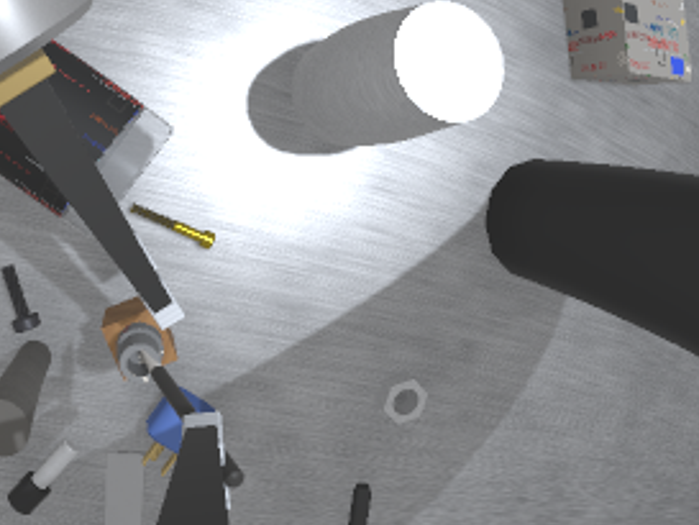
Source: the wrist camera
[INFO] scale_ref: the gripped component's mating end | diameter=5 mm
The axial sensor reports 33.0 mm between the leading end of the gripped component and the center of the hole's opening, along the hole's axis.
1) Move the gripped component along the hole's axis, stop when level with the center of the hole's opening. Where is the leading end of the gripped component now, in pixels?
[141, 327]
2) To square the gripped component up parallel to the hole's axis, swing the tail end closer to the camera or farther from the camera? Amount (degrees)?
10 degrees closer
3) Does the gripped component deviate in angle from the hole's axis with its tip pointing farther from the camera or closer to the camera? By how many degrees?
10 degrees closer
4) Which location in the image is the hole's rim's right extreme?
[153, 363]
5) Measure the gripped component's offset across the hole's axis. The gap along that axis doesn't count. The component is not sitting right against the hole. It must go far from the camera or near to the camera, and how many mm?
Far from the camera, by 16 mm.
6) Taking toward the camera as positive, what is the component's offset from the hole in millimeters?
16 mm
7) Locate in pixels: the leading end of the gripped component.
[142, 350]
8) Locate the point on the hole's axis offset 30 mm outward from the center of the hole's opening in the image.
[140, 389]
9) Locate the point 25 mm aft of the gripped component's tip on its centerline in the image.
[165, 382]
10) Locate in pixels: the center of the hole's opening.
[140, 364]
